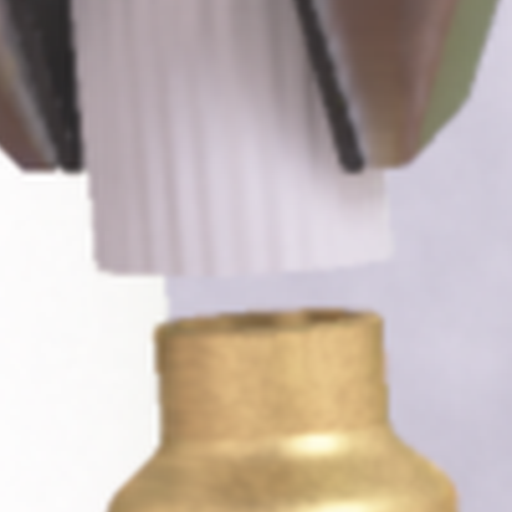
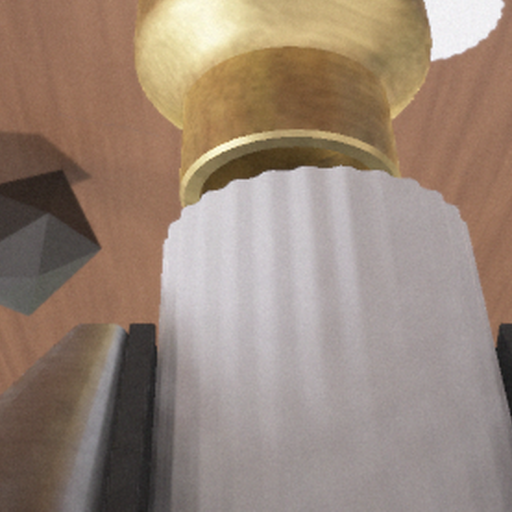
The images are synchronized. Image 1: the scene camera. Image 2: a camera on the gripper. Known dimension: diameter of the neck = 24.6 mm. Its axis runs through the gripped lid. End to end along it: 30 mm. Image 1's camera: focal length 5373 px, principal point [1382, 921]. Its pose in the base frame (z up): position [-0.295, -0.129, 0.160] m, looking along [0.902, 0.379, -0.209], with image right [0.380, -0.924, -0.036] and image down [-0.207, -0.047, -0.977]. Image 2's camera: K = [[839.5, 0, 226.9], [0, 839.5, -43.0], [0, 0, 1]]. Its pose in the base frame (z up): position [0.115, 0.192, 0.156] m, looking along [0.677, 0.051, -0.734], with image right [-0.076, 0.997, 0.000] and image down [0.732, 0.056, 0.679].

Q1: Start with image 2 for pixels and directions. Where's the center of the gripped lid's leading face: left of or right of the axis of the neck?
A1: right

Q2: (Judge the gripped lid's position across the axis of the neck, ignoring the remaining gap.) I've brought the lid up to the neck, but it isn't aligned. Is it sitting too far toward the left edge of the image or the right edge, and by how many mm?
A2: The right edge, 2.2 mm

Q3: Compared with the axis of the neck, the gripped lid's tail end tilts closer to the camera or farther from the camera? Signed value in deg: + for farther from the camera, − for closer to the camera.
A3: 0
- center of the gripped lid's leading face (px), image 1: [244, 262]
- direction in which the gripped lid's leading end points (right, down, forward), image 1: [0.04, 0.98, 0.21]
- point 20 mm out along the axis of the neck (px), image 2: [302, 392]
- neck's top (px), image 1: [267, 319]
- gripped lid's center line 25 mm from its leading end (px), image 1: [225, 28]
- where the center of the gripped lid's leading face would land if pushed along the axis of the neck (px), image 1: [248, 319]
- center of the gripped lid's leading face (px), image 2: [314, 250]
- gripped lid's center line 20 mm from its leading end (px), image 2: [332, 465]
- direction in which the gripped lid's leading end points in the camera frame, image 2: [0.00, -0.68, 0.73]
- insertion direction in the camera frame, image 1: [0.04, 0.98, 0.21]
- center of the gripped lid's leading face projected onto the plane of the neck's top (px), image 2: [310, 198]
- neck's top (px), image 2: [290, 199]
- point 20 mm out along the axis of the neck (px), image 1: [252, 132]
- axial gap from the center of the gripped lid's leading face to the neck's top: 6.1 mm

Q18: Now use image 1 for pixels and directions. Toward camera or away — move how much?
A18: 0.9 mm toward the camera.

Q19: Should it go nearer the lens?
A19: Yes
